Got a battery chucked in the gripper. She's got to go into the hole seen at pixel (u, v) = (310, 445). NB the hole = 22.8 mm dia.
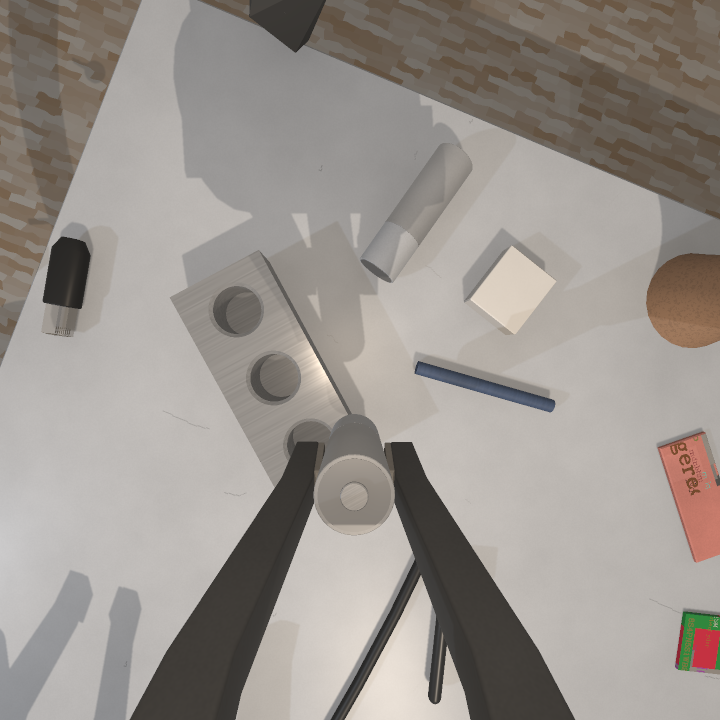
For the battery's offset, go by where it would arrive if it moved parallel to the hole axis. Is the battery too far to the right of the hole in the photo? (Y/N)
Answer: Y
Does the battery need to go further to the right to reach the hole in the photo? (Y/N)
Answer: N
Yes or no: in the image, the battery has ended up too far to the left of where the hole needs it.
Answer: No
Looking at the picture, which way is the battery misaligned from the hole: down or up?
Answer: Up
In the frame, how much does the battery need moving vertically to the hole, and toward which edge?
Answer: 7 mm, toward the bottom edge
